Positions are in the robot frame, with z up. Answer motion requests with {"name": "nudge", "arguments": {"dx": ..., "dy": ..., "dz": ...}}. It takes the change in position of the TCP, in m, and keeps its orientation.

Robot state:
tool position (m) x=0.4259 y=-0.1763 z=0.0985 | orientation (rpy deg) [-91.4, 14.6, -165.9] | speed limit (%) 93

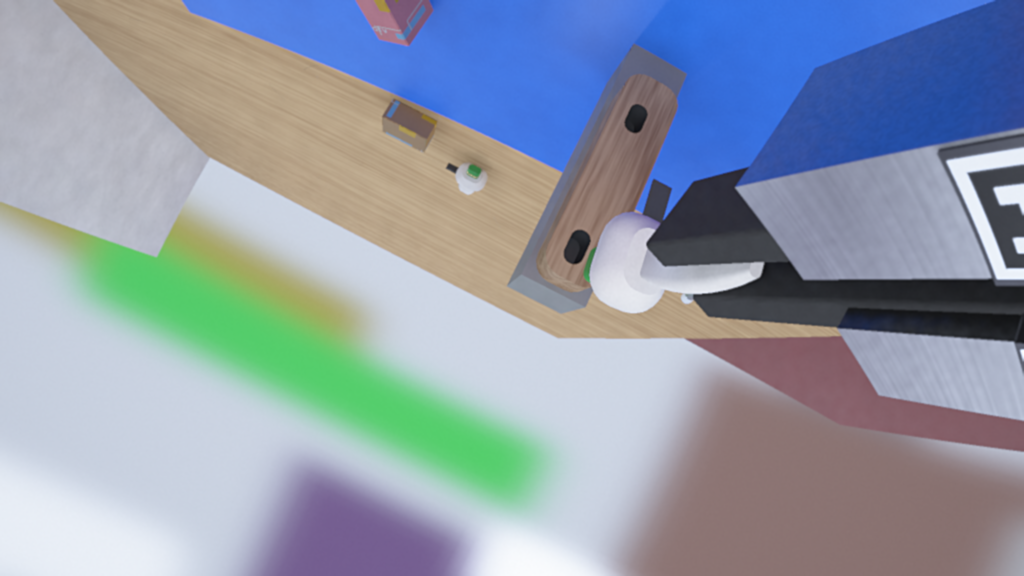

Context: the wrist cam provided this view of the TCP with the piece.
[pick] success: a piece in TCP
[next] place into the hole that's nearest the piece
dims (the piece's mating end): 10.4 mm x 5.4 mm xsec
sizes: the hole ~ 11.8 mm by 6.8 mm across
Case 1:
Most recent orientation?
[-91.4, 14.6, -165.9]
